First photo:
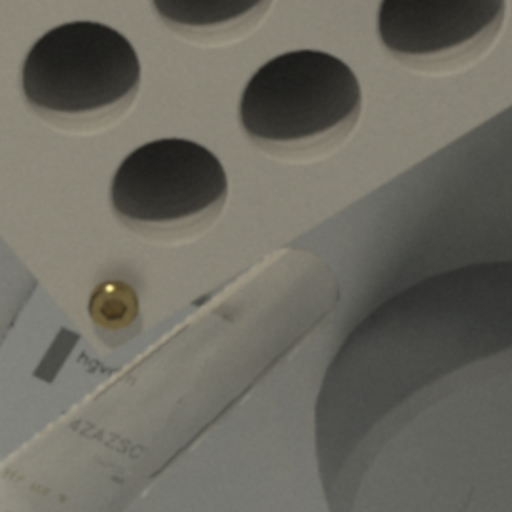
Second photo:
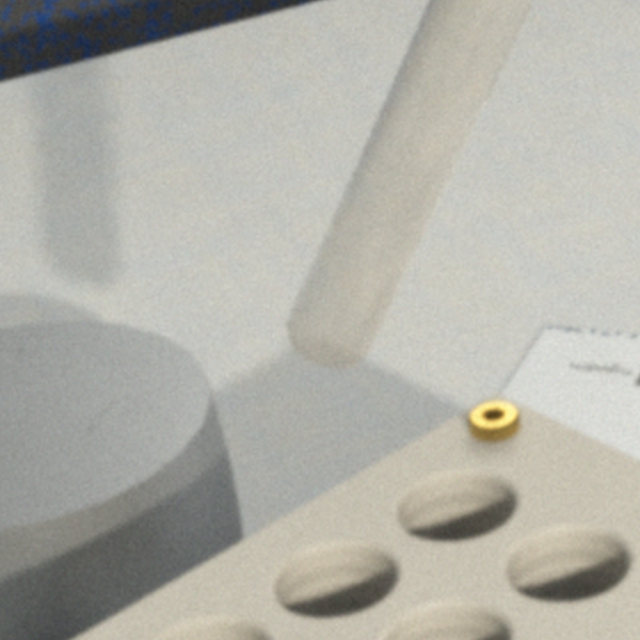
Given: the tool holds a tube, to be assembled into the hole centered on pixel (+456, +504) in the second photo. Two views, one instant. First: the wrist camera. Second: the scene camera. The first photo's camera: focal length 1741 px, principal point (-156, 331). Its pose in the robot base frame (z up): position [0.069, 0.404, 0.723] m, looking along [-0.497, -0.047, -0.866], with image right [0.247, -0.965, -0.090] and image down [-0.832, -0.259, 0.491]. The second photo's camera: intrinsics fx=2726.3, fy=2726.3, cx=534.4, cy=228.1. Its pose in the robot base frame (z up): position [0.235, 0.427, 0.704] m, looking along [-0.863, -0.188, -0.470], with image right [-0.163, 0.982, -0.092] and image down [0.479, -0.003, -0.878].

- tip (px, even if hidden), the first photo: (298, 288)
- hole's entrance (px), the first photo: (169, 192)
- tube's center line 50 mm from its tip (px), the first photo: (97, 459)
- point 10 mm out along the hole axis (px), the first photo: (176, 230)
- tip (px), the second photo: (325, 342)
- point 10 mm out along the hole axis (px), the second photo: (446, 428)
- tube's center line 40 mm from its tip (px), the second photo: (463, 40)
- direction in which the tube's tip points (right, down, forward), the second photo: [-0.38, 0.77, 0.51]
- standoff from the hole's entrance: 22.5 mm
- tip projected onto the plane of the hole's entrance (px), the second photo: (351, 517)
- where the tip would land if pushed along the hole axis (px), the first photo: (271, 196)

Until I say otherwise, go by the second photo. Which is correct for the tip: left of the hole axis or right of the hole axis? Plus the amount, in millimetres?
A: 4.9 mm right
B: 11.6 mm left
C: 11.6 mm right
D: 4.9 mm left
B

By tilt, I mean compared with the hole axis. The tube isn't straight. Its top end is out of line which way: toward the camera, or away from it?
toward
